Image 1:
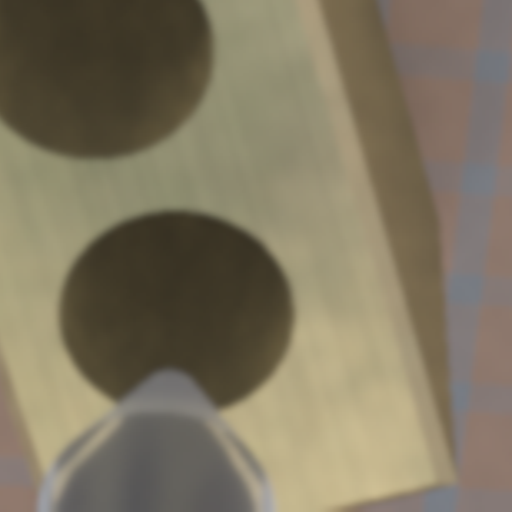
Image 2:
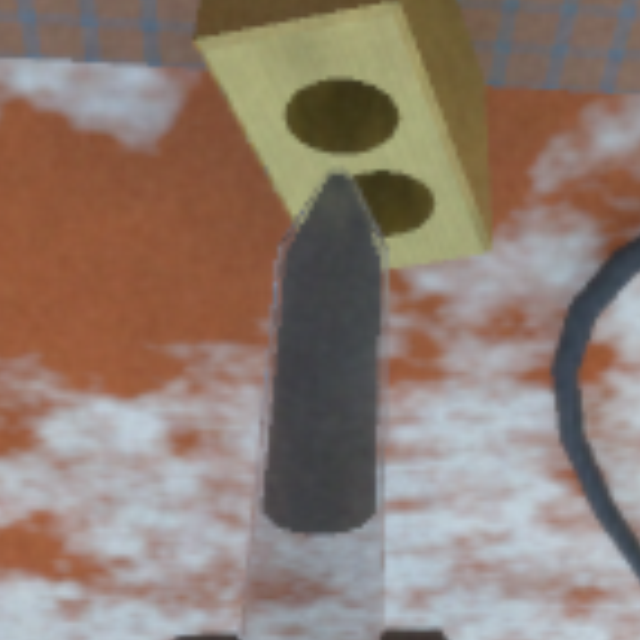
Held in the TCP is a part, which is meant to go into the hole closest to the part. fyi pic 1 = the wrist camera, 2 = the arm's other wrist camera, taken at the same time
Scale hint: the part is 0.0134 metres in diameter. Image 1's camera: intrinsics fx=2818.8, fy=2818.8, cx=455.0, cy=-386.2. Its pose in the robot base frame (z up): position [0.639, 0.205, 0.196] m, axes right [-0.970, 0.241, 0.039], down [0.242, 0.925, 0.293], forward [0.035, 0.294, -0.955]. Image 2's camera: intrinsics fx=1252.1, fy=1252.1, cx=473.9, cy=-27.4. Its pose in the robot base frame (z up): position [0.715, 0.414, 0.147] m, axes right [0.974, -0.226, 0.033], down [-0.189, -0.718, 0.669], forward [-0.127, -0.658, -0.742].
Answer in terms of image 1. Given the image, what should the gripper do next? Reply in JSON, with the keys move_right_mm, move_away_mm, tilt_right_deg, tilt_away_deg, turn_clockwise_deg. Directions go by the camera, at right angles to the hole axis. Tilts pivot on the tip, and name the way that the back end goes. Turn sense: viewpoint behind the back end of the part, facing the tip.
{"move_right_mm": -0.1, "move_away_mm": 0.3, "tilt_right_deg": 0, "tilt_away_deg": 0, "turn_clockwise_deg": 0}
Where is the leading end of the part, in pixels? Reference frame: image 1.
x=169, y=395
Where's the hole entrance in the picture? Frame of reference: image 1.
x=176, y=315
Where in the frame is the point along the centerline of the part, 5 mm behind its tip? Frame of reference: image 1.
x=164, y=442
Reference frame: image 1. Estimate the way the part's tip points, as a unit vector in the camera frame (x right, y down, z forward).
[-0.04, -0.29, 0.95]
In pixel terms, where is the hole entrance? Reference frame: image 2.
x=342, y=117
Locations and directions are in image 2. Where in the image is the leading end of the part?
x=338, y=176
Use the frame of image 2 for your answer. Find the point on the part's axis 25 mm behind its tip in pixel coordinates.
x=327, y=352
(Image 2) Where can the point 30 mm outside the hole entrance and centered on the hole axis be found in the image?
x=330, y=315
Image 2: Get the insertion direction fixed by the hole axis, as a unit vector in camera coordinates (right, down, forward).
[-0.03, -0.67, 0.74]
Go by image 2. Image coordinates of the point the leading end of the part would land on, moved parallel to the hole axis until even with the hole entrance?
x=341, y=119
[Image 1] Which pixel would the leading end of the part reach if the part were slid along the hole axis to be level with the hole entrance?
x=178, y=311
